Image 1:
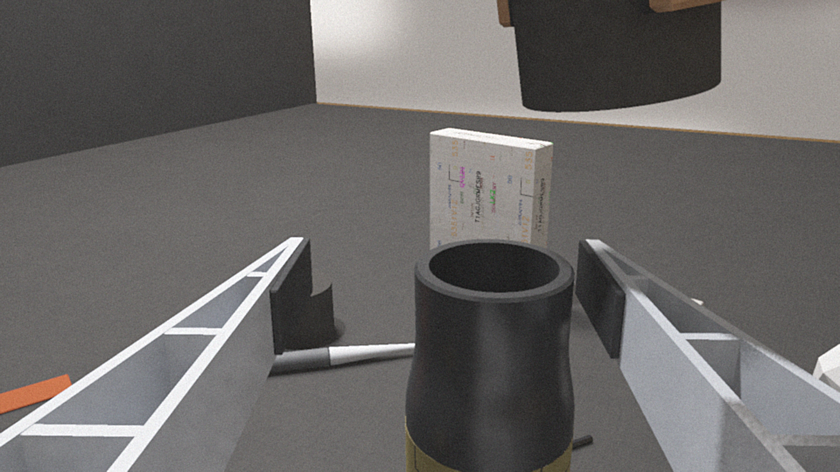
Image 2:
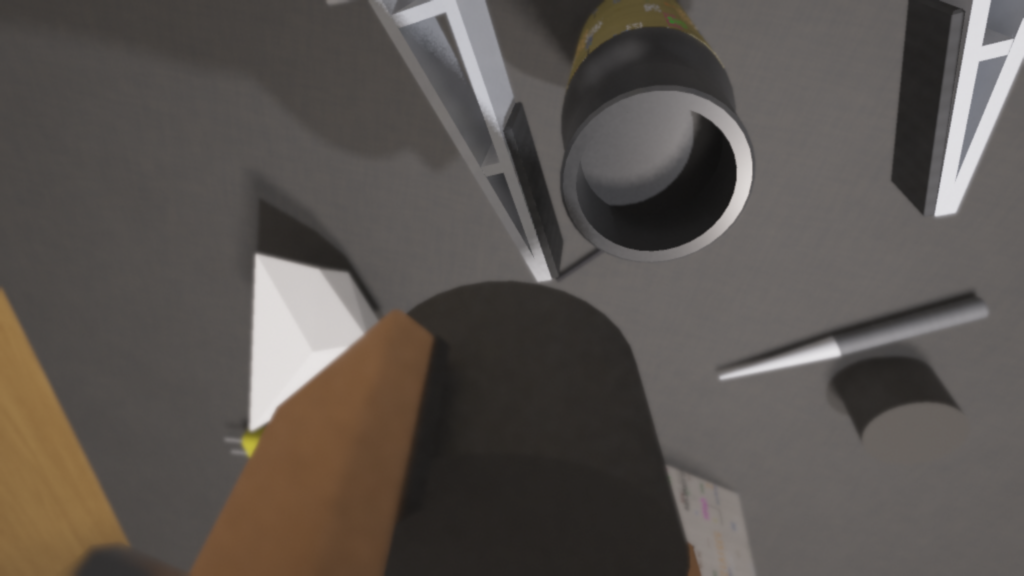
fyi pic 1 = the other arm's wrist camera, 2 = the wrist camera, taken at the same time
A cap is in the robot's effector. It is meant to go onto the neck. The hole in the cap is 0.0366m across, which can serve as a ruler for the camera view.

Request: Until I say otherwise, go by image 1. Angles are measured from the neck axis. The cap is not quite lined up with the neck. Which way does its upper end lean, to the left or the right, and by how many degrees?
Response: To the left, 9°

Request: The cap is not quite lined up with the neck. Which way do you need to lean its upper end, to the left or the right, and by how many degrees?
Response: To the right, 9°

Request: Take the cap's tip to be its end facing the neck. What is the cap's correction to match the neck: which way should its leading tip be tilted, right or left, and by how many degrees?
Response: Left, 9 degrees

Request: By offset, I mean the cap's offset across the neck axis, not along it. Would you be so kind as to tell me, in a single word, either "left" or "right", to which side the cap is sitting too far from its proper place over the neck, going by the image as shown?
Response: right

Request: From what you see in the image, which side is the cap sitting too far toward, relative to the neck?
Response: The right

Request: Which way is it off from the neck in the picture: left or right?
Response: Right

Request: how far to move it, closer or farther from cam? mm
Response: closer, 18 mm
